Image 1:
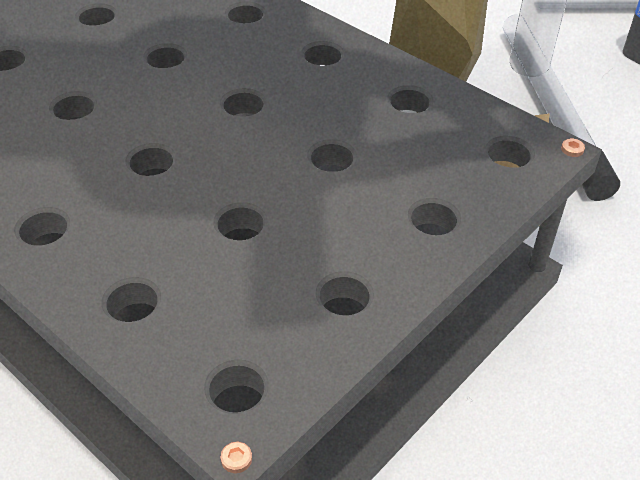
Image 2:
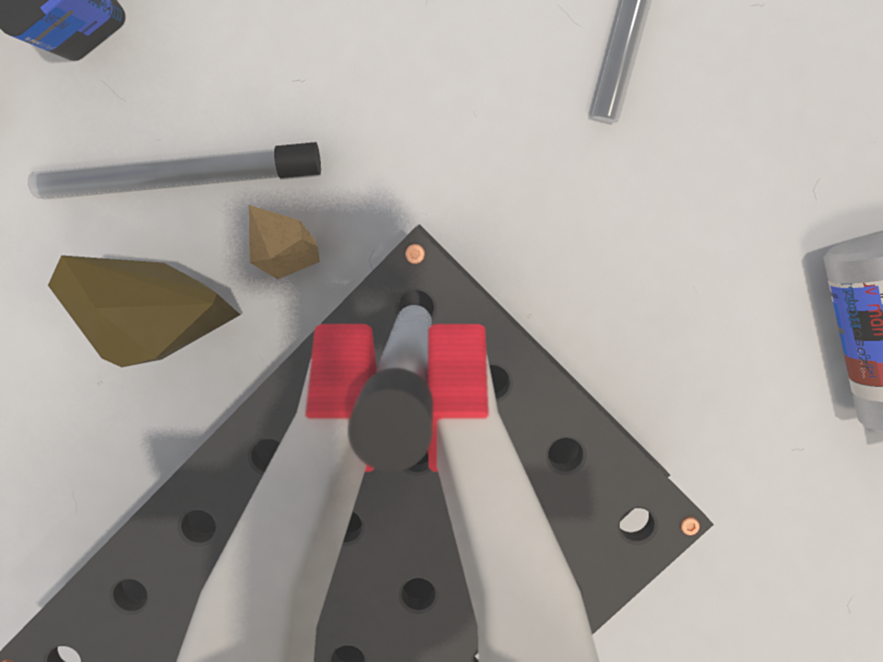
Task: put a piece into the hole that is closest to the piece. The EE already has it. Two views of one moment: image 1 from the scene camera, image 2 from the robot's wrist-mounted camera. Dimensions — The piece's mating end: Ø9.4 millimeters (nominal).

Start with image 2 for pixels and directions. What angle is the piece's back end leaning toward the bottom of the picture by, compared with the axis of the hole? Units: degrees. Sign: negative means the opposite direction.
0
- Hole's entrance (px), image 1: (510, 151)
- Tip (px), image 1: (528, 66)
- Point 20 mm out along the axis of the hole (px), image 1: (525, 86)
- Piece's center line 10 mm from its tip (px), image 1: (537, 28)
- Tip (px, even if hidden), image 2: (414, 322)
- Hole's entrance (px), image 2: (415, 308)
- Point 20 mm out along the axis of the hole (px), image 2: (413, 317)
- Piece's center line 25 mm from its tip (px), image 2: (410, 338)
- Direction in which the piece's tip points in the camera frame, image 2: [0.00, -0.15, 0.99]
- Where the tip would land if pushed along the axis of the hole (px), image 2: (417, 309)
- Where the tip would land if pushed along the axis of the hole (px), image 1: (508, 152)

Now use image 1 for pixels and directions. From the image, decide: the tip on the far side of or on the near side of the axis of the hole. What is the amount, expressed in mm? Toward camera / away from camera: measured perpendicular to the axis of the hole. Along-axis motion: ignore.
Near side, 0.4 mm
